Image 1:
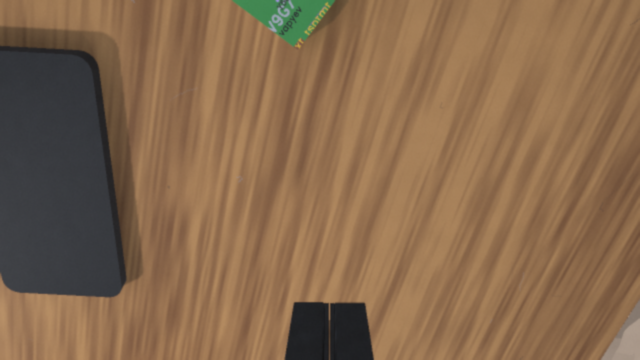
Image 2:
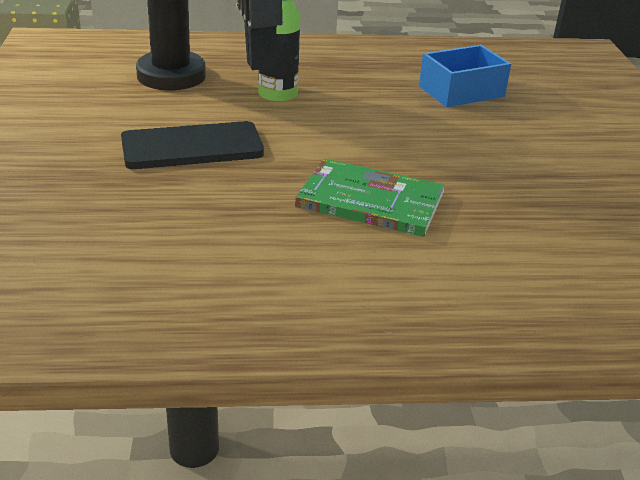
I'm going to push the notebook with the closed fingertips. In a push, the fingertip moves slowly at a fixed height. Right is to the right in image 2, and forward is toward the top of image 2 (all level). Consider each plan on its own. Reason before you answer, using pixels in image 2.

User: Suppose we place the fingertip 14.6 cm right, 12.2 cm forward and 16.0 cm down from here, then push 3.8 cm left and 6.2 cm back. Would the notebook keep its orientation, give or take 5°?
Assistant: Center of mass: (371, 195)
Path: (398, 160) to (366, 188)
Looking along the push, its line passes 1.1 cm right of the center of mass.
Pushing on the right turns it counterclockwise.
Answer: No

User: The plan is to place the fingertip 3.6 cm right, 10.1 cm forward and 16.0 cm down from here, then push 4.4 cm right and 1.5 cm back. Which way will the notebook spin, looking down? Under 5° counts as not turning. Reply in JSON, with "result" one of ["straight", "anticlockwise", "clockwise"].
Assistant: Center of mass: (371, 195)
Path: (298, 166) to (338, 175)
Looking along the push, its line passes 2.6 cm left of the center of mass.
Pushing on the left turns it clockwise.
Answer: {"result": "clockwise"}

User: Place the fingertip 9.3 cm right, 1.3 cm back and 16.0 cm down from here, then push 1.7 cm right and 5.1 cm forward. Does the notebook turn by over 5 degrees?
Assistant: Center of mass: (371, 195)
Path: (354, 227) to (368, 200)
The line of the push goes through the center of mass.
That leaves almost no lever to turn it.
Answer: No.

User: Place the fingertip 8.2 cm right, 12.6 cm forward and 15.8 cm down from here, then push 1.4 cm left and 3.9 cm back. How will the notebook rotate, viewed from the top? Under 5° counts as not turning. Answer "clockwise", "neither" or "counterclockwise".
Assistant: Center of mass: (371, 195)
Path: (341, 155) to (328, 172)
Looking along the push, its line passes 5.5 cm right of the center of mass.
Pushing on the right turns it counterclockwise.
Answer: counterclockwise

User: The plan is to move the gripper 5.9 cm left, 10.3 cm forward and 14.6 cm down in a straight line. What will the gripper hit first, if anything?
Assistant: Path of the gripper's tip: (261, 64) to (212, 150)
Height above the table: 16.5 cm to 1.9 cm
Nothing is in the way.
Answer: Nothing

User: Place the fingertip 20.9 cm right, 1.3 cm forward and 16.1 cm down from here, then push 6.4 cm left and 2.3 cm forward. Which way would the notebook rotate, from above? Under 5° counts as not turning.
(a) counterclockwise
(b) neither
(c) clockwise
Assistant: Center of mass: (371, 195)
Path: (469, 218) to (404, 203)
Looking along the push, its line passes 0.1 cm right of the center of mass.
That leaves almost no lever to turn it.
Answer: b
